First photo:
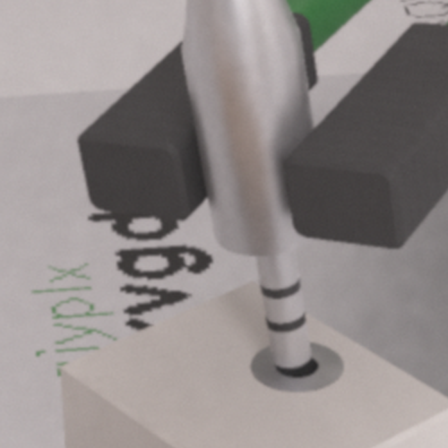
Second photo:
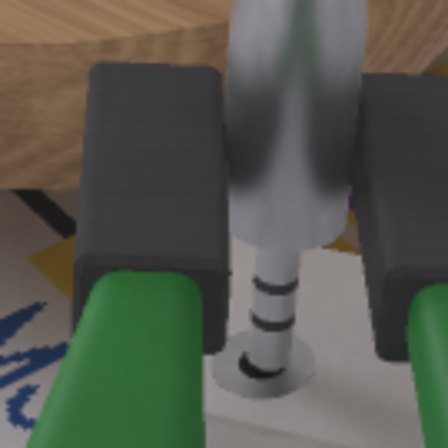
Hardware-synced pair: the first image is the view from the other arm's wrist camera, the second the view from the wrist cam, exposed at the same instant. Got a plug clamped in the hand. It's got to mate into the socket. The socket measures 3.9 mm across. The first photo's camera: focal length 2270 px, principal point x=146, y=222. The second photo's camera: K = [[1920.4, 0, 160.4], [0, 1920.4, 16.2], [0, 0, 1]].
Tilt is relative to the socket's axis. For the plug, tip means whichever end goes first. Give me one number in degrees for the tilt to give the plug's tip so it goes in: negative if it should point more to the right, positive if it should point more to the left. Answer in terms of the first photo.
+8°
